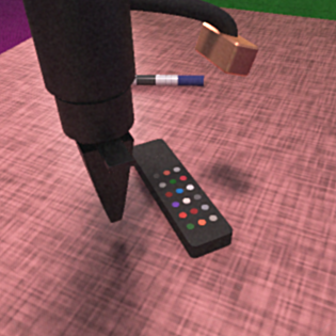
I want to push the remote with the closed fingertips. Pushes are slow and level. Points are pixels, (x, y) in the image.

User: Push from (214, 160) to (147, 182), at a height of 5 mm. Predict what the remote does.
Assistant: It slides, and turns counterclockwise by about 30° (seen from above).
